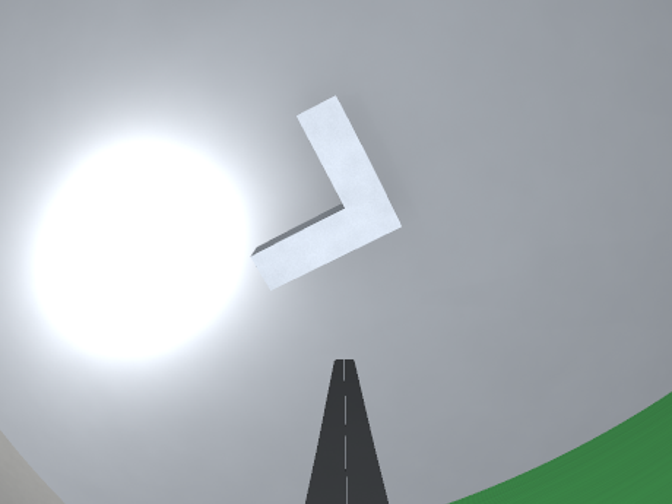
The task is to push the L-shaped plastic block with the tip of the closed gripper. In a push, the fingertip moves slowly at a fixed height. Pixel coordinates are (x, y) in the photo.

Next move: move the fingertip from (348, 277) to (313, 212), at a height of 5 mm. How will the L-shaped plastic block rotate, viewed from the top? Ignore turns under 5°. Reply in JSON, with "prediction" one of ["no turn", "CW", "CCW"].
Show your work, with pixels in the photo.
In the photo, it goes mostly up.
The center of mass is at (331, 203).
The push's line passes left of the center of mass.
Pushing up, left of the center of mass, turns it clockwise.
Answer: {"prediction": "CW"}
